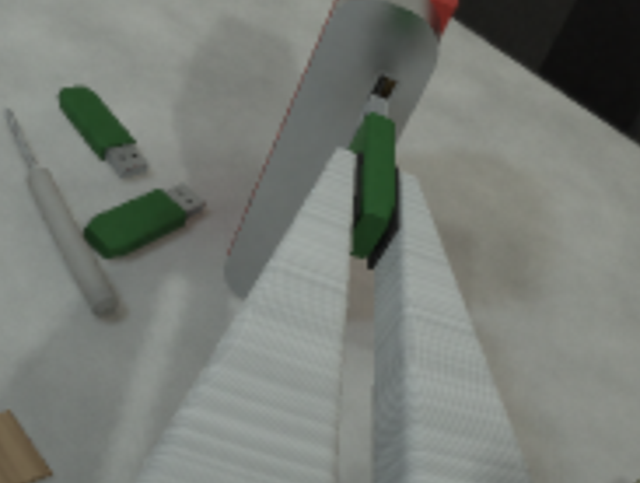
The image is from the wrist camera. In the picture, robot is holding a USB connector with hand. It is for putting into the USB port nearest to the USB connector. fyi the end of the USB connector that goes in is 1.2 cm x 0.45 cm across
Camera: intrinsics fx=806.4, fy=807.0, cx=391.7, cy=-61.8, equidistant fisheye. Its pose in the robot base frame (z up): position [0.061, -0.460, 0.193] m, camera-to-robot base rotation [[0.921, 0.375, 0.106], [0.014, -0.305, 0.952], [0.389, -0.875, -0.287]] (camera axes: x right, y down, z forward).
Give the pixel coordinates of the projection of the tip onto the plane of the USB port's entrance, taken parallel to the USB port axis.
[376, 87]

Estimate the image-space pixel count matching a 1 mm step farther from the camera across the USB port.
3.2

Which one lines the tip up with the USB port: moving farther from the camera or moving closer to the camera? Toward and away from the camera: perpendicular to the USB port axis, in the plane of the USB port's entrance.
farther

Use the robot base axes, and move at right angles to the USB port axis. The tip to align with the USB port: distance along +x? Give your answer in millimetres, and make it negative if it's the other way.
1.9

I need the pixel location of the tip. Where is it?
[369, 115]

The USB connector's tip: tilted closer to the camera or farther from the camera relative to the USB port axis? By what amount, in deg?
closer, 1.2 degrees

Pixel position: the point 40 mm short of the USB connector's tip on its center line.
[366, 211]

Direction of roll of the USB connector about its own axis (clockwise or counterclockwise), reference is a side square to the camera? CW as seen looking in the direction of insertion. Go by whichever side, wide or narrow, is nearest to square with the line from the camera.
clockwise

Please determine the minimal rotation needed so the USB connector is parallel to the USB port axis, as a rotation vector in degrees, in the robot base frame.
[0, 0, -6]

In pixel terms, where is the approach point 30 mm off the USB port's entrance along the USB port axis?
[367, 152]

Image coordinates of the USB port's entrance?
[380, 96]

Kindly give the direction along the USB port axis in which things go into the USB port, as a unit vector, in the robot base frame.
[0.08, 1.00, 0.00]

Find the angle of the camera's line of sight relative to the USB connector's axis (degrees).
30.9 degrees

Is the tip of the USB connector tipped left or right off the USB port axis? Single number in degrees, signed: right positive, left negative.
-5.8

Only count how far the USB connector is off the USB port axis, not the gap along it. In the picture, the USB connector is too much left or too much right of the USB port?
Too much left

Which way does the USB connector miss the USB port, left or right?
left

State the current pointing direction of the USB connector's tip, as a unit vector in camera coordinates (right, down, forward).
[-0.01, -0.31, 0.95]

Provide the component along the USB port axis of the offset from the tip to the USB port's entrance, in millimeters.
16.1 mm
